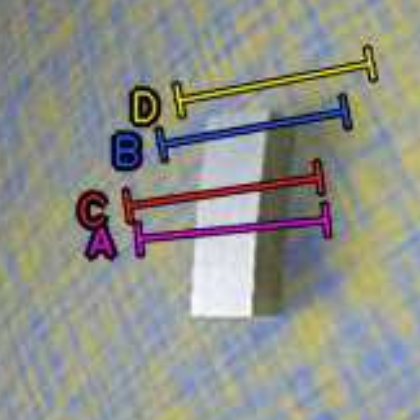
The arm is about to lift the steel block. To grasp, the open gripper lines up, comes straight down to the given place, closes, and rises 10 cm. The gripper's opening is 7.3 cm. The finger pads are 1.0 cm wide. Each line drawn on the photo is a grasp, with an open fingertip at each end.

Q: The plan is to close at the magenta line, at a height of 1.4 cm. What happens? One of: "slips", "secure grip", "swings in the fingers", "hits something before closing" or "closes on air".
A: secure grip
